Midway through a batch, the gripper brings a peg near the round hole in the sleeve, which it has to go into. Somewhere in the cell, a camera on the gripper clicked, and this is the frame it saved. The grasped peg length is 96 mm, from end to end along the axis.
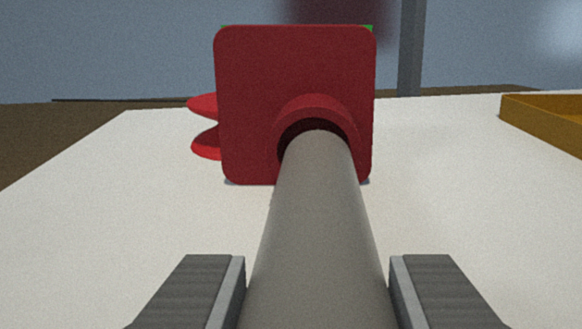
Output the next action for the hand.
It's lined up and straight, so push it straight in.
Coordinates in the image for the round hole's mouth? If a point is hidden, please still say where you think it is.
(313, 152)
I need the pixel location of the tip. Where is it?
(317, 161)
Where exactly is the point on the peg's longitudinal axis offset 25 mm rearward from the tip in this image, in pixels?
(317, 191)
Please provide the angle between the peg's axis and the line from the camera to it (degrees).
23
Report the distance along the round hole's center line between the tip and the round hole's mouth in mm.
9.2 mm
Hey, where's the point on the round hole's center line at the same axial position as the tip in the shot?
(313, 161)
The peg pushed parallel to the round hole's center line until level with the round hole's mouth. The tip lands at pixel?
(317, 152)
